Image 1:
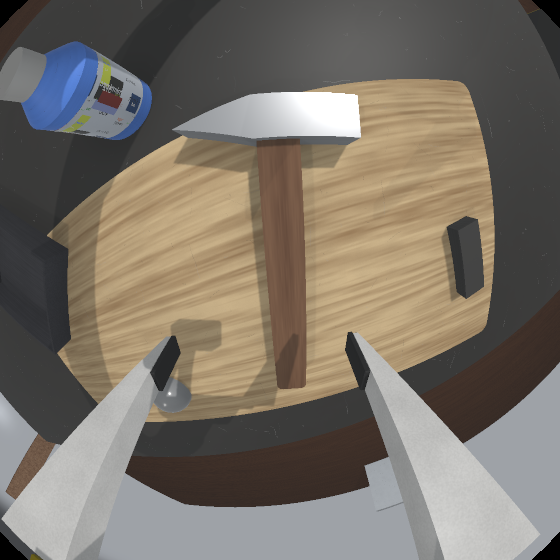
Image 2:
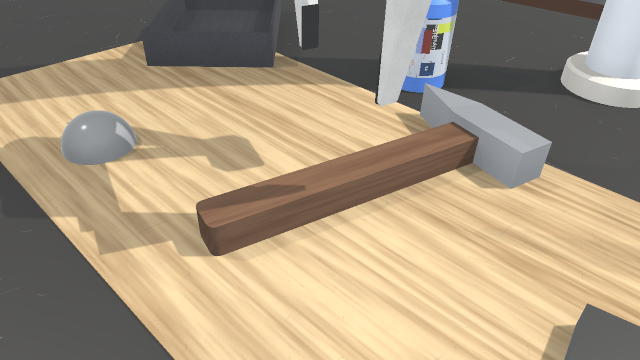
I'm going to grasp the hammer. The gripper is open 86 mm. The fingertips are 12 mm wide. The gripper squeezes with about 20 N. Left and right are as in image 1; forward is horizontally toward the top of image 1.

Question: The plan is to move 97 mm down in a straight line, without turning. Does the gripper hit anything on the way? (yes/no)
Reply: yes
